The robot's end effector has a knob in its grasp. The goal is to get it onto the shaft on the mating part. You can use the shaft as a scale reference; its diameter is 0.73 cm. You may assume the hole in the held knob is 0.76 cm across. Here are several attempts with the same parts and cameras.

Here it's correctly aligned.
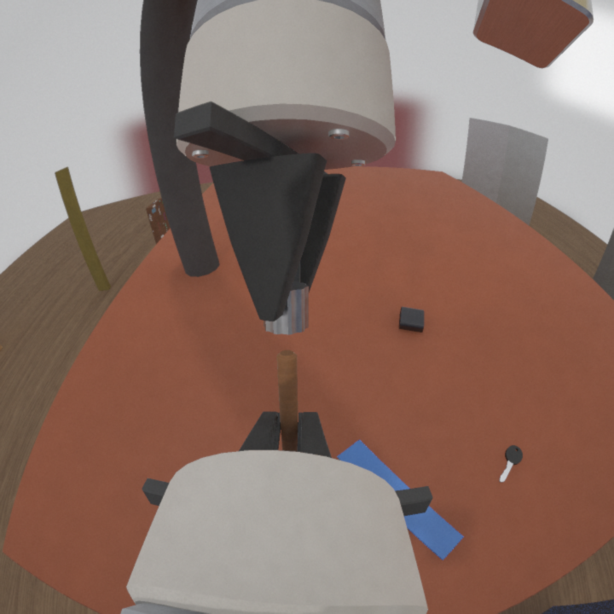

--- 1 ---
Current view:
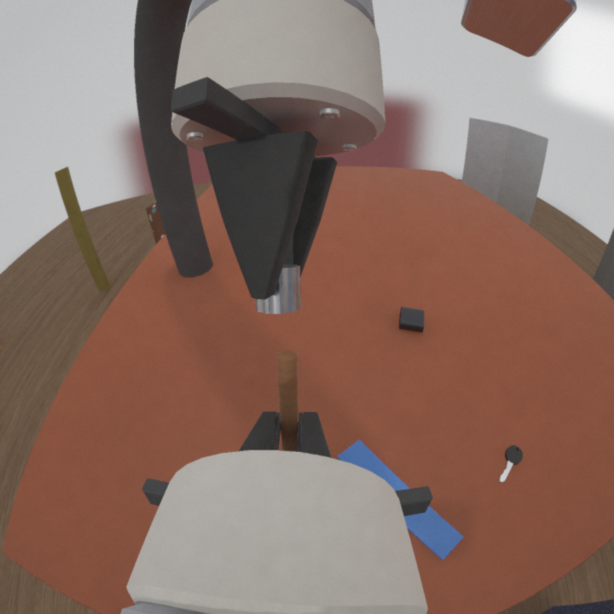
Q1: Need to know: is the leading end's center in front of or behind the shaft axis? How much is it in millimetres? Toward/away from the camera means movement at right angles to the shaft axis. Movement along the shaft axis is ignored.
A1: Behind, 1.0 mm
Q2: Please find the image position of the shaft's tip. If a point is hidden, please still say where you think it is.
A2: (286, 352)
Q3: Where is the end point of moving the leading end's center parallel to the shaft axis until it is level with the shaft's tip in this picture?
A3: (279, 351)

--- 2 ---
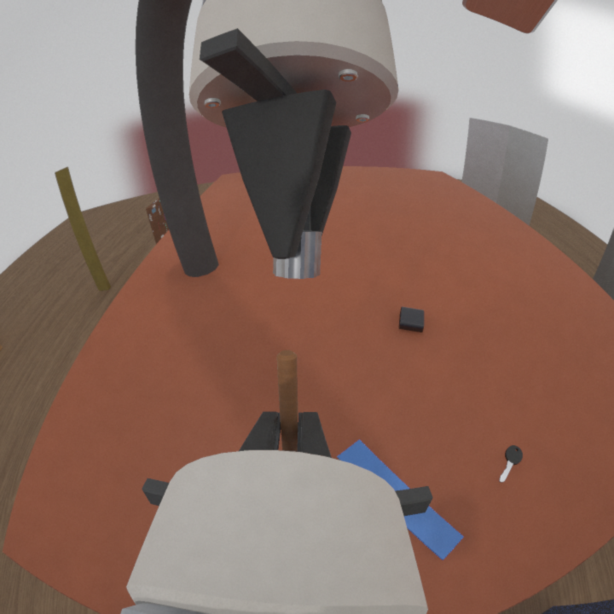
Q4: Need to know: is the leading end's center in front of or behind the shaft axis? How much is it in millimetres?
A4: Behind, 0.8 mm
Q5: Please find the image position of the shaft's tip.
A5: (286, 352)
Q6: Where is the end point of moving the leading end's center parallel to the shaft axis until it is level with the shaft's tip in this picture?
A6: (297, 351)

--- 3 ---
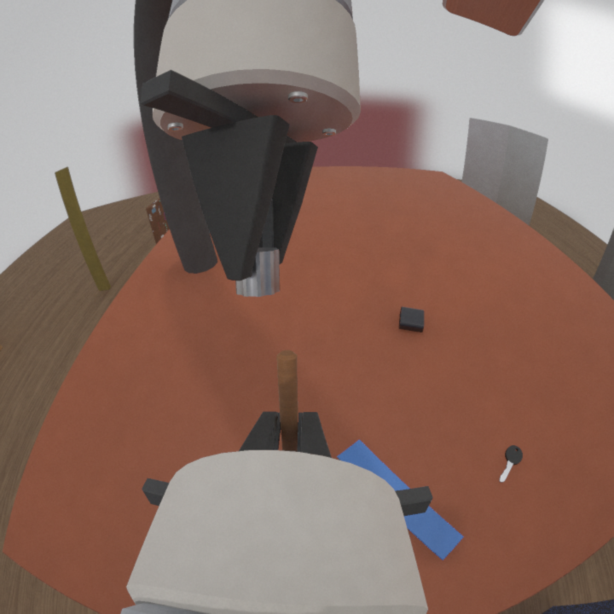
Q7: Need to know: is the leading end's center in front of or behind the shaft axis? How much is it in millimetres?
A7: Behind, 4.7 mm
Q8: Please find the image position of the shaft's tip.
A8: (286, 352)
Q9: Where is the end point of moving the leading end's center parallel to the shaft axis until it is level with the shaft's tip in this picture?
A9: (261, 348)

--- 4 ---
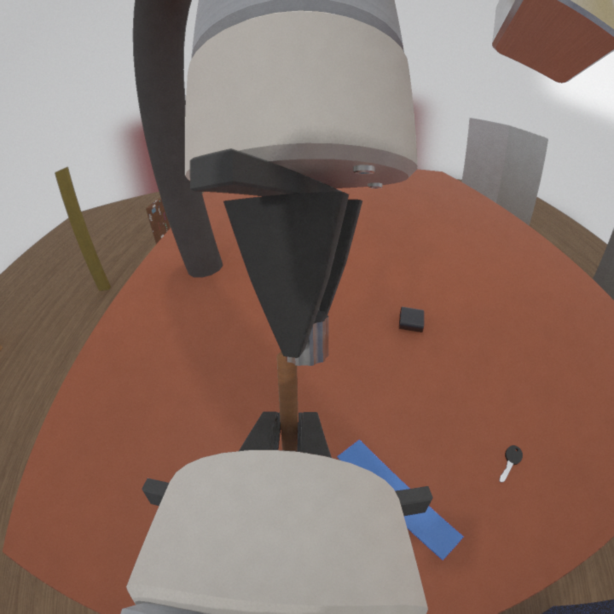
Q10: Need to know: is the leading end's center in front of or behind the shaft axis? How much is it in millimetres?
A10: In front, 3.1 mm
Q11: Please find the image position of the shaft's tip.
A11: (286, 352)
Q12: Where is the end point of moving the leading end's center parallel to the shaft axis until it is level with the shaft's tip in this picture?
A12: (306, 356)

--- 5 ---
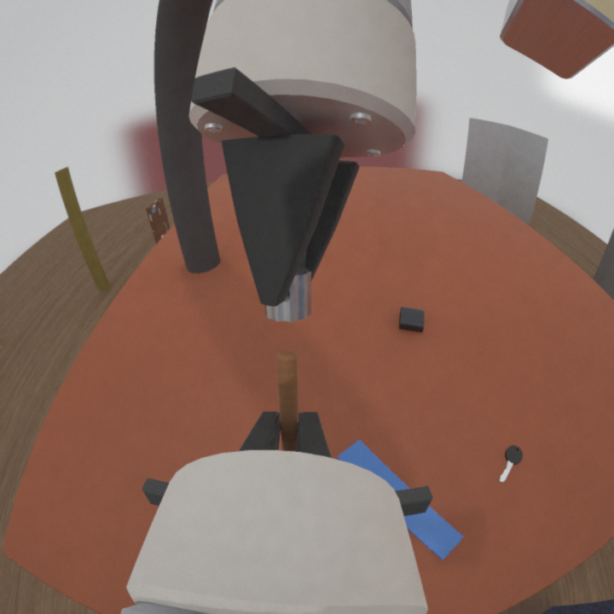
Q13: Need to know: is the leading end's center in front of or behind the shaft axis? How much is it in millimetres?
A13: In front, 1.9 mm
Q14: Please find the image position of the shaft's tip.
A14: (286, 352)
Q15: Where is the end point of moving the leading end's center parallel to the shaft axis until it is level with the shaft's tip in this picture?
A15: (289, 355)

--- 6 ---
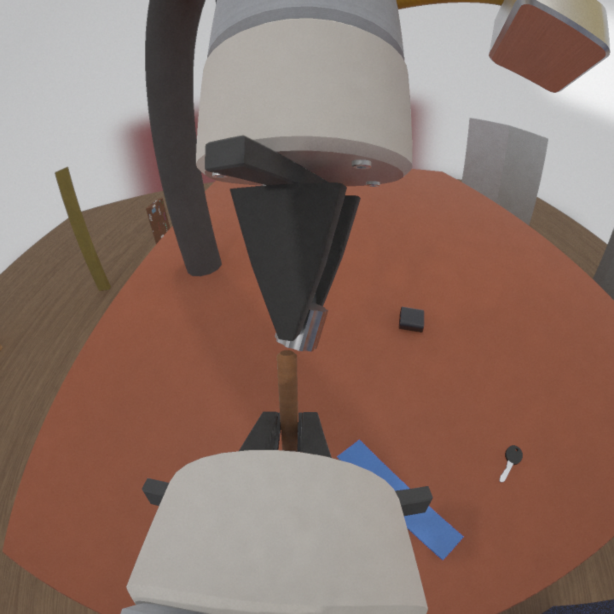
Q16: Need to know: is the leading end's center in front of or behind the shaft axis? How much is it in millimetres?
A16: Behind, 0.9 mm
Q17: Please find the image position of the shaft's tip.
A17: (286, 352)
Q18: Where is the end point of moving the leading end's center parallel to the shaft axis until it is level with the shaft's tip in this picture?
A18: (296, 351)
